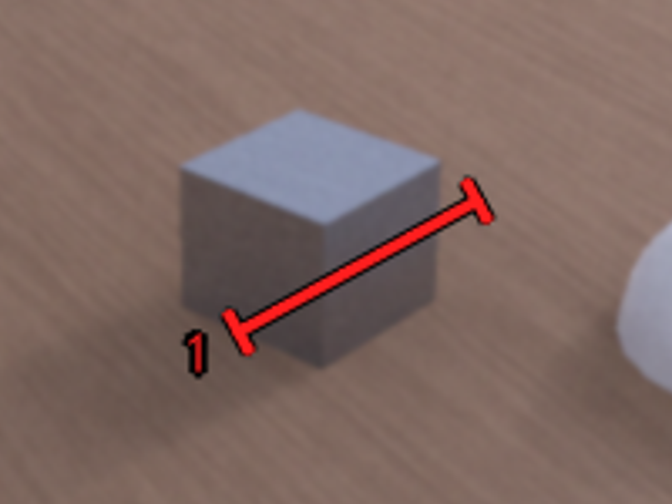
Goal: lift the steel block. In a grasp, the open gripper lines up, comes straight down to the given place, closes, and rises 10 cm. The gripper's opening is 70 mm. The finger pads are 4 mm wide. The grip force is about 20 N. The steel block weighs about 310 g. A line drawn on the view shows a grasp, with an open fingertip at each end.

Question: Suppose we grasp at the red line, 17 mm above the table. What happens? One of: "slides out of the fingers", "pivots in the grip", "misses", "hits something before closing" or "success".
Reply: success
